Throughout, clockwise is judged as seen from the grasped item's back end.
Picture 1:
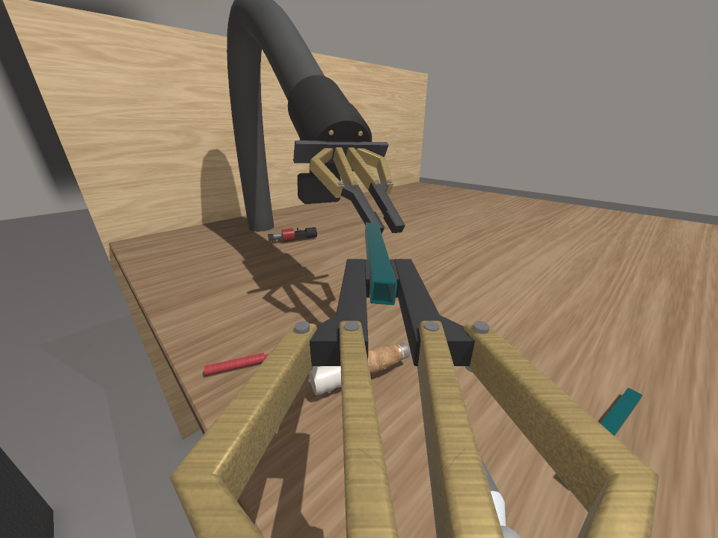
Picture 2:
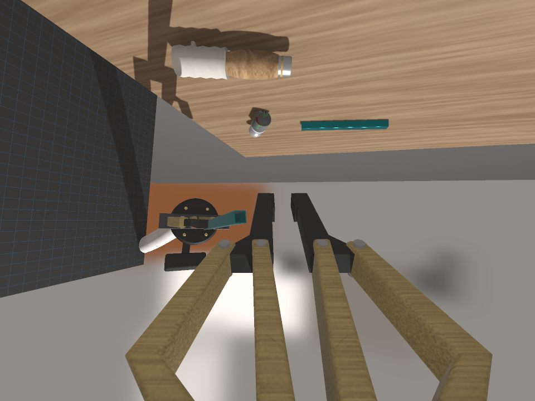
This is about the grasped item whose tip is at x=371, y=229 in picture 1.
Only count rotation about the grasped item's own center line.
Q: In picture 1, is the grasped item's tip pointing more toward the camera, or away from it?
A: Away
